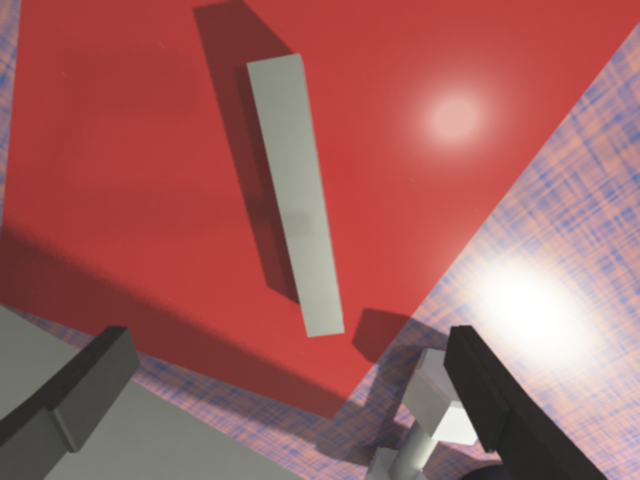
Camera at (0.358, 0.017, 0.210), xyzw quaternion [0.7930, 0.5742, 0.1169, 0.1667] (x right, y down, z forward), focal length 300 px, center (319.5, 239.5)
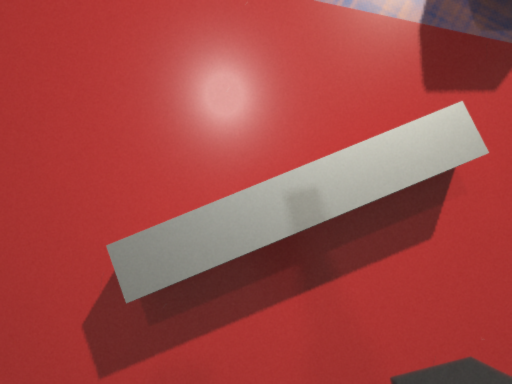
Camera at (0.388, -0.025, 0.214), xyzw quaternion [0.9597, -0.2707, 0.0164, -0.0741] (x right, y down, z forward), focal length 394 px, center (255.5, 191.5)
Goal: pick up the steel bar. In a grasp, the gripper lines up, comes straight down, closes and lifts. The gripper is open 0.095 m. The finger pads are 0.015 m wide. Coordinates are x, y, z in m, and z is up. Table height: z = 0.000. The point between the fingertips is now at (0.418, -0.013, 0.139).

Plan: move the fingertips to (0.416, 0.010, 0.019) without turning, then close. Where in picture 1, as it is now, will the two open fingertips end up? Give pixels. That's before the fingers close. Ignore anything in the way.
(267, 204) and (410, 203)

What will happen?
It's held firmly, and lifts cleanly.
